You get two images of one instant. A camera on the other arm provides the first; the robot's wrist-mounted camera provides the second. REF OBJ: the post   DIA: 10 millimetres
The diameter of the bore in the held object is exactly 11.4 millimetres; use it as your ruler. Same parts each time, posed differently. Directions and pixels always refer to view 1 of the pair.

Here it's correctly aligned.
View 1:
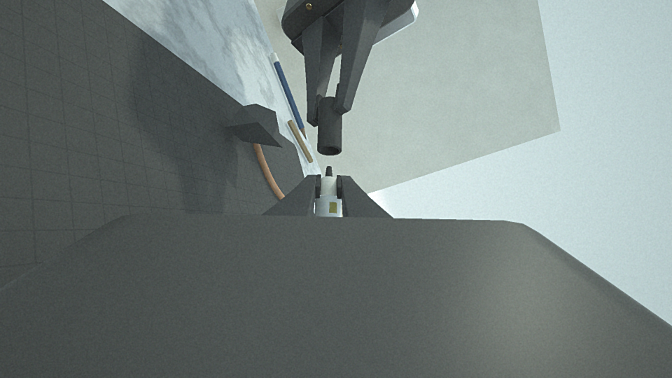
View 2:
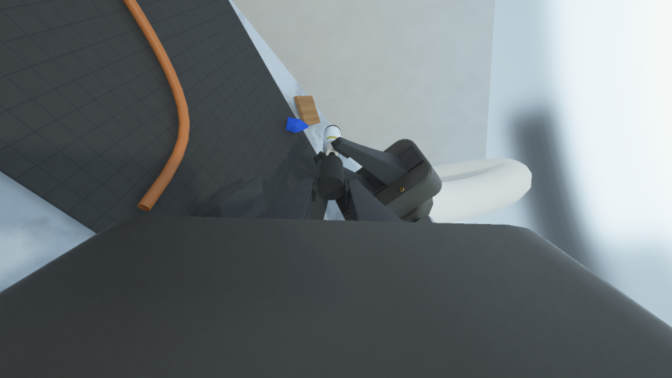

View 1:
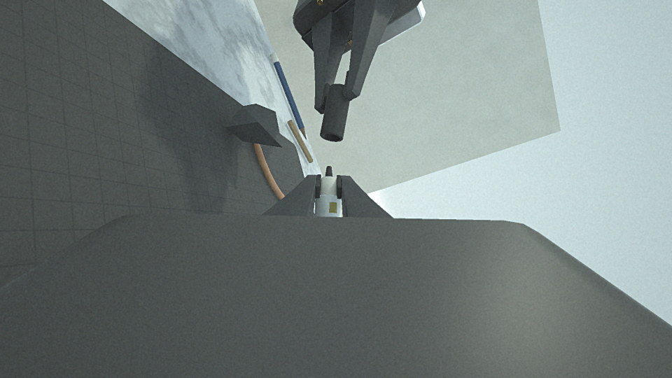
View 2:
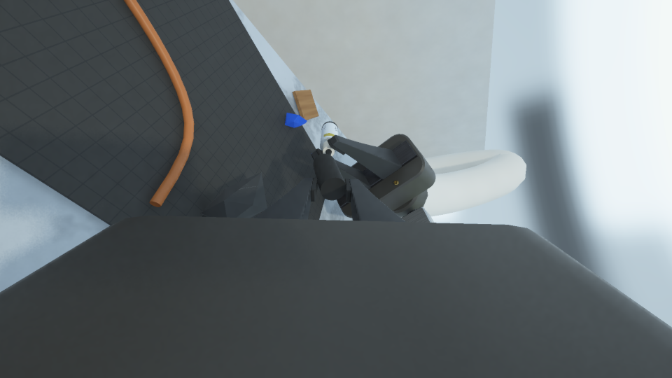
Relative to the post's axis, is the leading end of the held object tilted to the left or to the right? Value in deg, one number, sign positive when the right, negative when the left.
-9
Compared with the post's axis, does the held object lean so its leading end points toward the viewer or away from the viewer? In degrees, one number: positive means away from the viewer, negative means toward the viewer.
7
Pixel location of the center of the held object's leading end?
(331, 137)
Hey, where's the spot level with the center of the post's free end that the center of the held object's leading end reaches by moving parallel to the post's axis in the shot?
(330, 169)
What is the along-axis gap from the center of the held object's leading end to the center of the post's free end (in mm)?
22.1 mm

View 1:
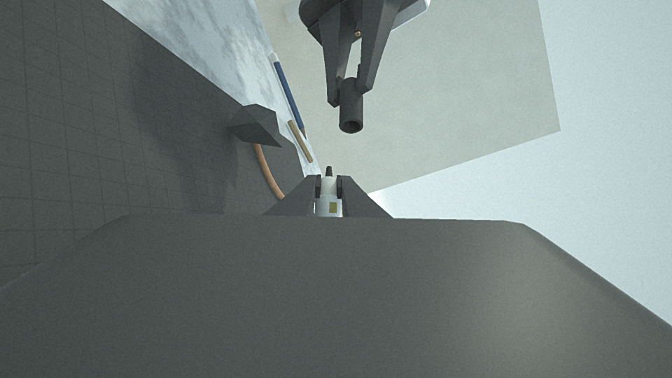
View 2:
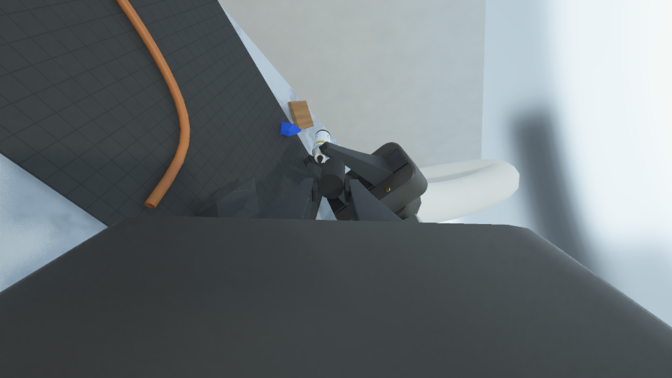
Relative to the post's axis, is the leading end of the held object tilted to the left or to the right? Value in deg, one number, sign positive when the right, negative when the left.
-1
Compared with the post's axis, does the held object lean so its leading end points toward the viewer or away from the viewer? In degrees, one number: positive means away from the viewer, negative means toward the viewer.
-7
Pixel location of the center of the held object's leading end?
(351, 126)
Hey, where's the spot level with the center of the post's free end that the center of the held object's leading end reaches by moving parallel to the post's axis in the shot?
(351, 165)
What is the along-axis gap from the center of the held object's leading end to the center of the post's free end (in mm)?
26.2 mm
